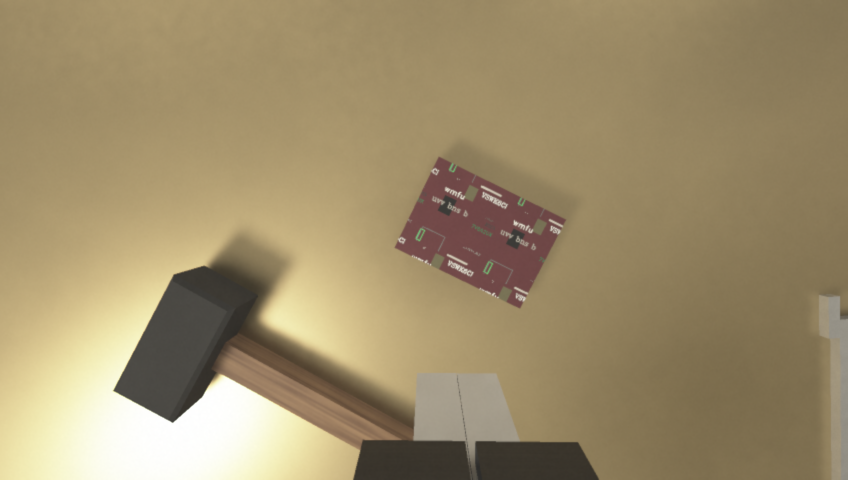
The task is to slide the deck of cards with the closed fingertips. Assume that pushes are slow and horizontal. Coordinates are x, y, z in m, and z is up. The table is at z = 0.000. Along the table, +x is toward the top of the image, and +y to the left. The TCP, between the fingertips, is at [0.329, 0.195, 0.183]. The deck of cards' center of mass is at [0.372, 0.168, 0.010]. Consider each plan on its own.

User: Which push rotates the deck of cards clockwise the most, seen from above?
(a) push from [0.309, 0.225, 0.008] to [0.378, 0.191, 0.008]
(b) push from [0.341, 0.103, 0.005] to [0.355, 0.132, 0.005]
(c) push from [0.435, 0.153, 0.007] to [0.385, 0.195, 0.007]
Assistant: (a)
